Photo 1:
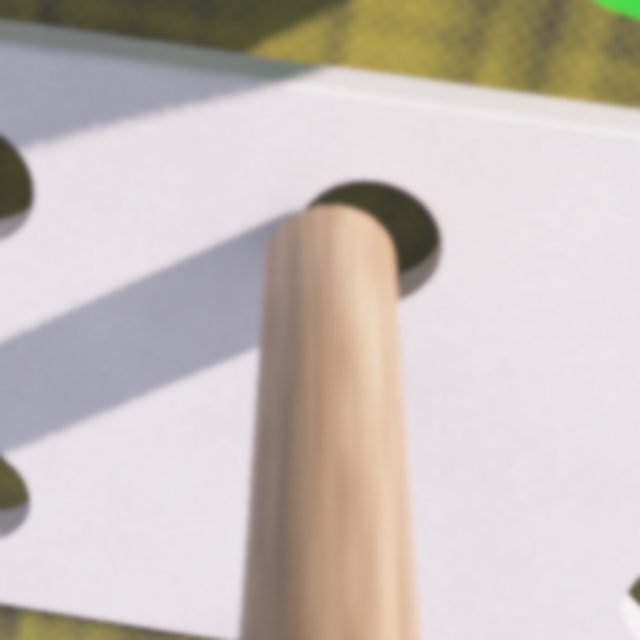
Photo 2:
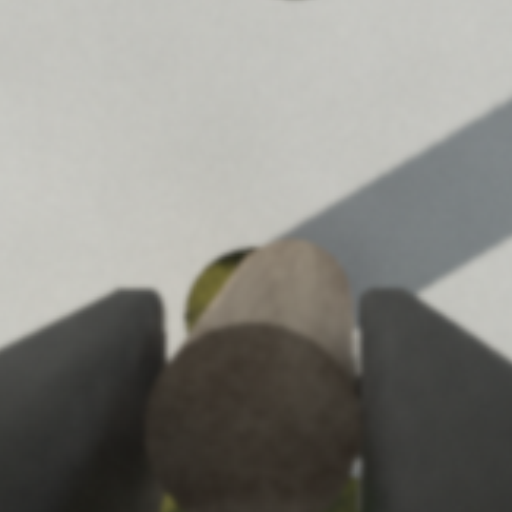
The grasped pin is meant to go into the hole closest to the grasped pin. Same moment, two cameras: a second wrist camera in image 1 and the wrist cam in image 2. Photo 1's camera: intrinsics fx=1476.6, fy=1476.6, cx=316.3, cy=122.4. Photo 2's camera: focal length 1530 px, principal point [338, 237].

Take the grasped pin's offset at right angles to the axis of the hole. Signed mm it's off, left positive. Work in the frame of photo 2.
-3.5 mm
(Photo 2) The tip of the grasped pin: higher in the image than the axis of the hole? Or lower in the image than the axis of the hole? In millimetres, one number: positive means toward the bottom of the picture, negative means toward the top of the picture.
-1.7
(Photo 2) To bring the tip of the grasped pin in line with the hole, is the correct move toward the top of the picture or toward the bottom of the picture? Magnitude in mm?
down, 1.7 mm
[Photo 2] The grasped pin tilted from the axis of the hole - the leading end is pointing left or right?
right
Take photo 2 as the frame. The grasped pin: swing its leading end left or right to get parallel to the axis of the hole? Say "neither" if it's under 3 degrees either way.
left
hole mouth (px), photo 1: [368, 243]
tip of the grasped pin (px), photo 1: [329, 261]
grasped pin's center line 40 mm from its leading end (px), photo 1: [329, 582]
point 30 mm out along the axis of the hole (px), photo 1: [335, 459]
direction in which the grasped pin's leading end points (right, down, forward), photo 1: [0.01, -0.47, 0.88]
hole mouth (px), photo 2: [254, 316]
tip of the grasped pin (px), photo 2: [290, 300]
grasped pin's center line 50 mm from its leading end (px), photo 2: [266, 383]
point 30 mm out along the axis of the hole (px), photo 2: [273, 362]
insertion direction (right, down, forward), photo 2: [-0.10, -0.07, 0.99]
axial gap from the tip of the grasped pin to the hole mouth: 0.8 mm
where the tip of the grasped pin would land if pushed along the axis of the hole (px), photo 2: [289, 299]
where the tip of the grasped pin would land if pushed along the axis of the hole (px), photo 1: [330, 256]
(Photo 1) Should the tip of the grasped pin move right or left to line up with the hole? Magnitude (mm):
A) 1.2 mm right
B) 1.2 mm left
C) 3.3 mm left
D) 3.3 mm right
D
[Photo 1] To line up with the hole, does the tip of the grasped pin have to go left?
no
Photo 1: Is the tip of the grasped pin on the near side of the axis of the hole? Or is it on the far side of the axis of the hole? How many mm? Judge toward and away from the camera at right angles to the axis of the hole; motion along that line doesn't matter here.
far side, 2.1 mm
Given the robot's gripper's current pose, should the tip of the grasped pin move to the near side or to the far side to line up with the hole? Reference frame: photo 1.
near side
